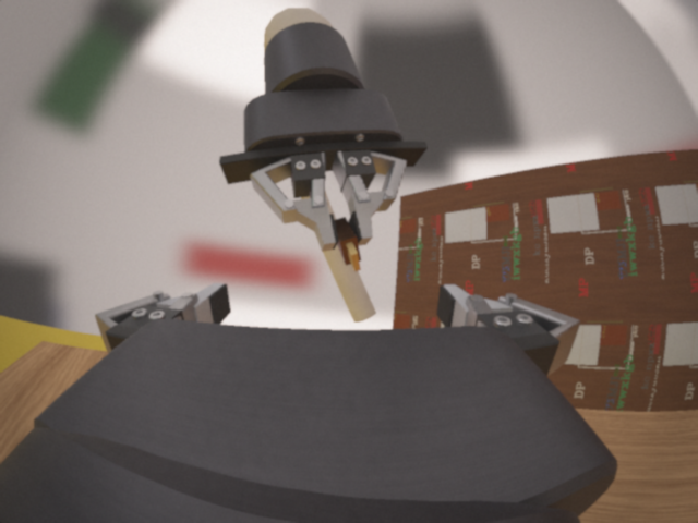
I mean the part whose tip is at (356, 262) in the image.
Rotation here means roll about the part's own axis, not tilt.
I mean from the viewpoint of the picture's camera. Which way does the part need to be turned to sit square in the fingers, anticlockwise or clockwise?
clockwise
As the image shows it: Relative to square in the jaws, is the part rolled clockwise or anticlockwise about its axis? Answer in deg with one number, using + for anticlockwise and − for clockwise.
12
